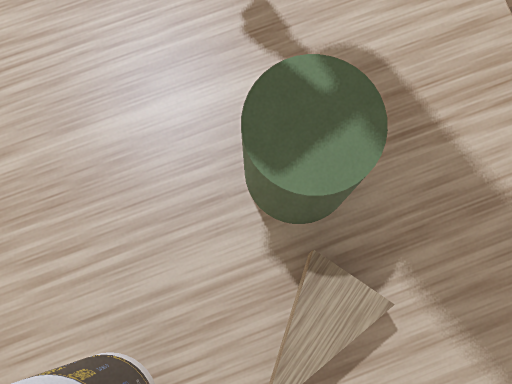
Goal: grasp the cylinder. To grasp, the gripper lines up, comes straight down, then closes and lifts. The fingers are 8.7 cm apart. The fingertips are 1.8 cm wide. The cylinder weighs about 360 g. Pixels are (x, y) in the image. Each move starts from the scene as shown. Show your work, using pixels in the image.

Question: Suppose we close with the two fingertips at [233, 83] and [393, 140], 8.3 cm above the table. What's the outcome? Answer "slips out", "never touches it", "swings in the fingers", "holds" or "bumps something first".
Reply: Way in: clear.
The fingers overlap it by 2.3 cm from their tips.
Width at the pads: 6.8 cm
Once gripped, the pads press on it about 10° from head-on.
Weight: about 360 g
Center of mass: [305, 150], 1.3 cm horizontally from the middle of where it's gripped
The pads can hold that.
Answer: holds

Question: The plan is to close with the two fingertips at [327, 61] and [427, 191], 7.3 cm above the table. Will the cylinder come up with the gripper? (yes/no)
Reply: Way in: clear.
The fingers overlap it by 3.3 cm from their tips.
They only catch its edge, so the first finger pushes it aside.
Answer: no

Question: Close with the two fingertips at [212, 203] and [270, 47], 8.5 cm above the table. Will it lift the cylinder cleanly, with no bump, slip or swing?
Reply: Way in: clear.
The fingers overlap it by 2.1 cm from their tips.
They meet a corner or a slope.
That's too steep for friction to hold.
Answer: No.
